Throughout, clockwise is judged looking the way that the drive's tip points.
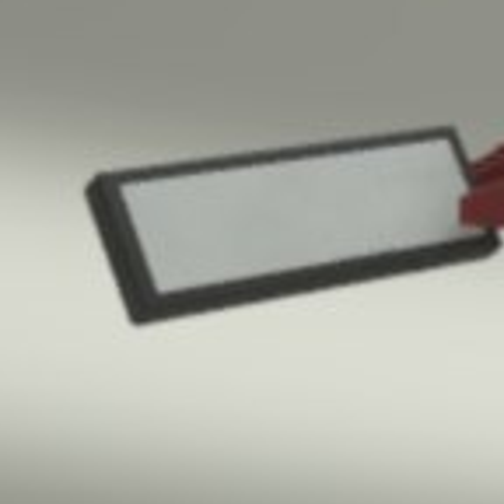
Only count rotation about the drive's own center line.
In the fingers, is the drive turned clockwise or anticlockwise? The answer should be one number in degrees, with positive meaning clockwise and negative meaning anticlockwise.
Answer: 30
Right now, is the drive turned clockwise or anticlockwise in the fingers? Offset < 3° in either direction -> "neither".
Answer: Clockwise
